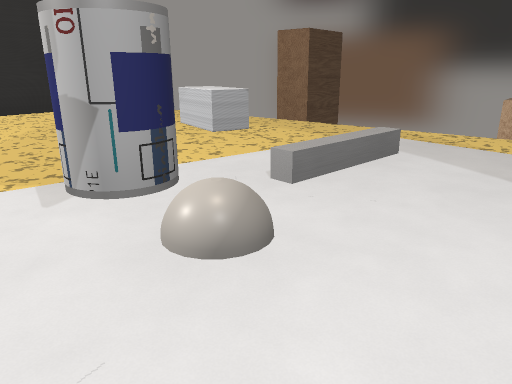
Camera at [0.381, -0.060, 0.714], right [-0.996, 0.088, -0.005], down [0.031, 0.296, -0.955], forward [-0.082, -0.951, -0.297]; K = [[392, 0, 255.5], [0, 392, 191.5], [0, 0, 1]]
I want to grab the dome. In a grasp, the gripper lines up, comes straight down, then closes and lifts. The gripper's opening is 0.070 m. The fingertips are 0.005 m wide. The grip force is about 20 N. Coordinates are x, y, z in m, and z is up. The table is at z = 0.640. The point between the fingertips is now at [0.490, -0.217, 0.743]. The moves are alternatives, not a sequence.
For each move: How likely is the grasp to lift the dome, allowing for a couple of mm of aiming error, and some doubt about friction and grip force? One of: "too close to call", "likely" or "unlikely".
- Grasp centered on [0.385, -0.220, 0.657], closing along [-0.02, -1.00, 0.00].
unlikely
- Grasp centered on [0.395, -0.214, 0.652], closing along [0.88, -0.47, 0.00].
unlikely
